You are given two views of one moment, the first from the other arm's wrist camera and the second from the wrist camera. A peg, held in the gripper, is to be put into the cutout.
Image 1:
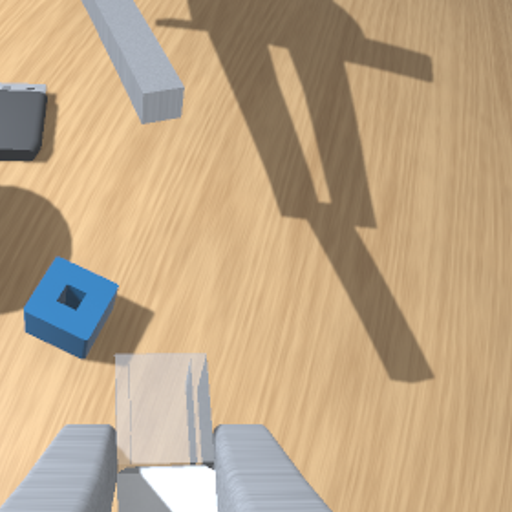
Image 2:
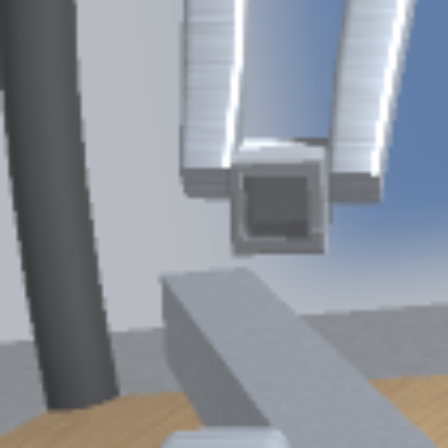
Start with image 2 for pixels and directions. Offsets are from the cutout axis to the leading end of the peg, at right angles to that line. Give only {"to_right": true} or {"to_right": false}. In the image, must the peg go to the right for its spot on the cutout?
{"to_right": true}
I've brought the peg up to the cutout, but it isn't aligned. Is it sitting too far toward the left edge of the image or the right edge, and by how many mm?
The left edge, 3.8 mm
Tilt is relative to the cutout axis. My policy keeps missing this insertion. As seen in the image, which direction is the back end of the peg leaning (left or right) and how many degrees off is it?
Right, 15.8 degrees
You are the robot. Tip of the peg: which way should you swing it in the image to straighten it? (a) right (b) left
a
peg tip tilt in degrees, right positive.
-15.8
